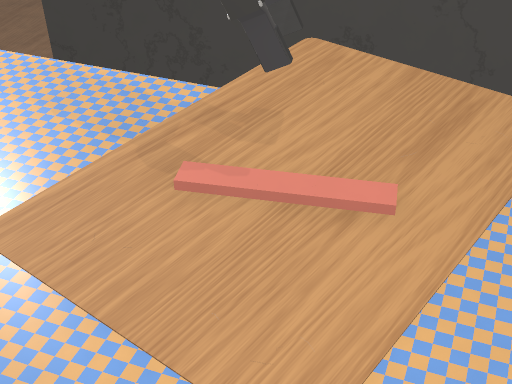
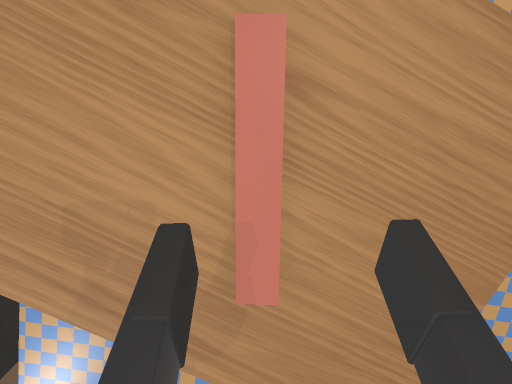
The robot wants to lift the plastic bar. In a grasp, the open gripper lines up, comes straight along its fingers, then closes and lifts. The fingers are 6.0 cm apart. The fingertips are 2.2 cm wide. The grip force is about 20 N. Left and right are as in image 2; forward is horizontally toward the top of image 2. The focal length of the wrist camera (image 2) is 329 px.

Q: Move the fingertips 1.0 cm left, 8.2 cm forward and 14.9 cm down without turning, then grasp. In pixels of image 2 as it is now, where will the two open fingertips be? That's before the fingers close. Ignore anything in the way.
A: (213, 59) and (298, 58)

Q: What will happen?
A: It's held firmly, and lifts cleanly.

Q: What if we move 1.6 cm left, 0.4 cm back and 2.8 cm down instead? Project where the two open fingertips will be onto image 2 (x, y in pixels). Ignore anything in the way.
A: (167, 233) and (314, 230)

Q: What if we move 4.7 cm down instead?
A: (213, 210) and (342, 208)
